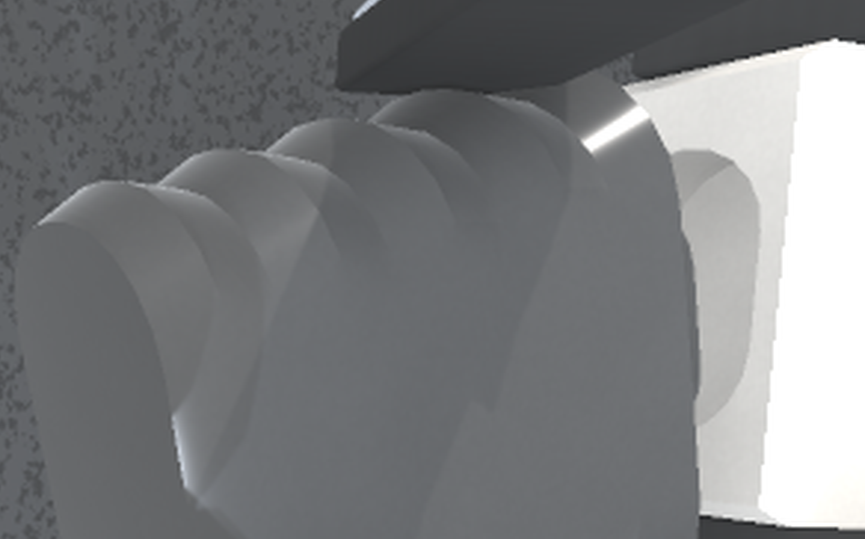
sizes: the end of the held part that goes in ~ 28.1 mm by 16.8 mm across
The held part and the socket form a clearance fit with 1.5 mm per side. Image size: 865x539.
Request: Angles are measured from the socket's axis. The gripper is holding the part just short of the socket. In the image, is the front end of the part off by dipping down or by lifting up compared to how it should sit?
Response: up

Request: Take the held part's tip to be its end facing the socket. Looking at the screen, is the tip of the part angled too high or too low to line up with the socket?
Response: Too high

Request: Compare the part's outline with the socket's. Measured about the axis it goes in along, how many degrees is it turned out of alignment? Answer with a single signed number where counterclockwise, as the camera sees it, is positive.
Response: -7 degrees

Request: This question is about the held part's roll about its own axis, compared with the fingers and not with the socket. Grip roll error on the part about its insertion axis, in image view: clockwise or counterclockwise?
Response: clockwise

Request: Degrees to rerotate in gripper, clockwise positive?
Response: -7°

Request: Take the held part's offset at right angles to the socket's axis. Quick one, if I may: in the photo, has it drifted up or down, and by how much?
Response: Down, 2.3 mm
